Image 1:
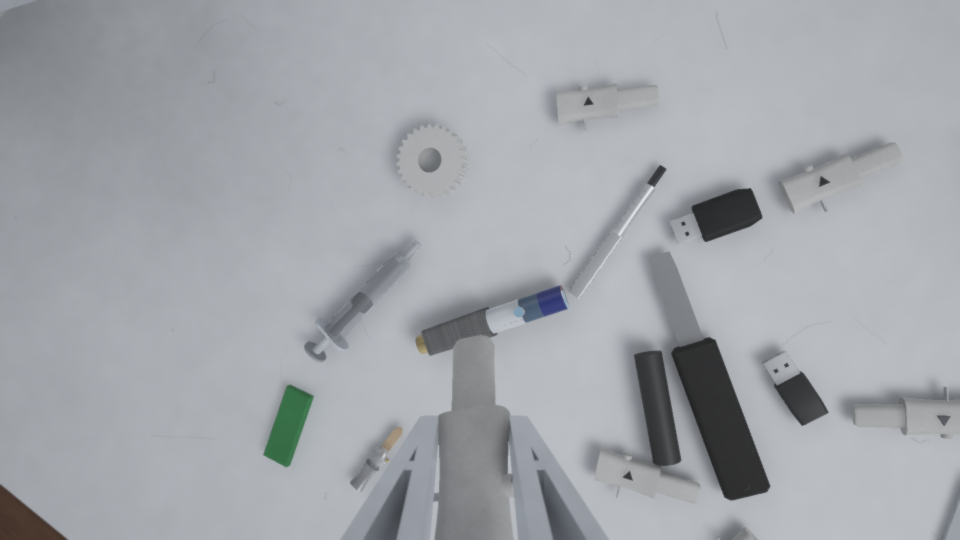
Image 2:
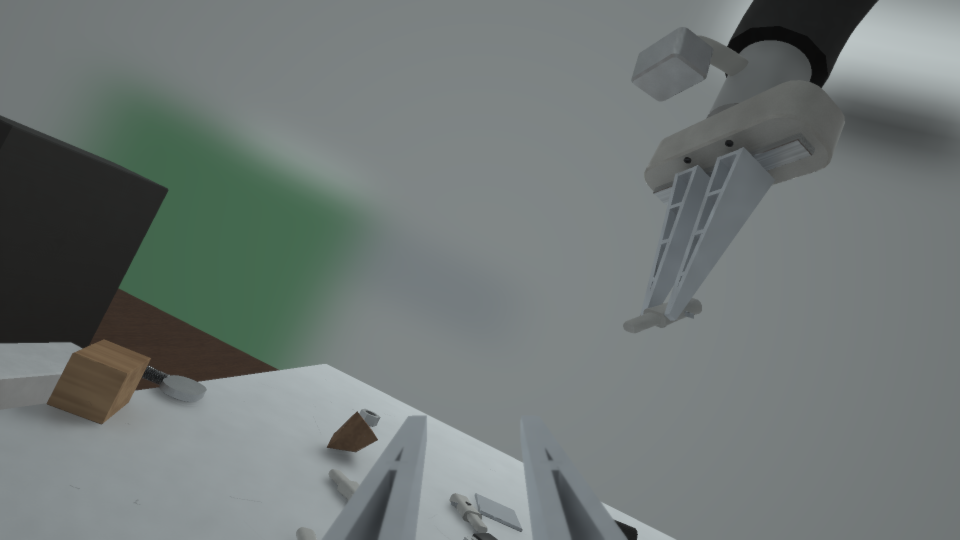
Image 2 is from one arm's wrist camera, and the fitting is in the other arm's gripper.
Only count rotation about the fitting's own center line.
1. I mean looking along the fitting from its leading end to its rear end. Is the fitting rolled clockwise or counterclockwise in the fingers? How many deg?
20.7° clockwise

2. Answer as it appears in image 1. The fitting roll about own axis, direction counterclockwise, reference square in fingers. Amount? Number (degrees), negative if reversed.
20.7

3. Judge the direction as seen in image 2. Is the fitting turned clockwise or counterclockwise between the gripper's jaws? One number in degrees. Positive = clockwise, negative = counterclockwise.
20.7

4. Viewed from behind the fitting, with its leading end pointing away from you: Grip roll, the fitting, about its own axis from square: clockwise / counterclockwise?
counterclockwise
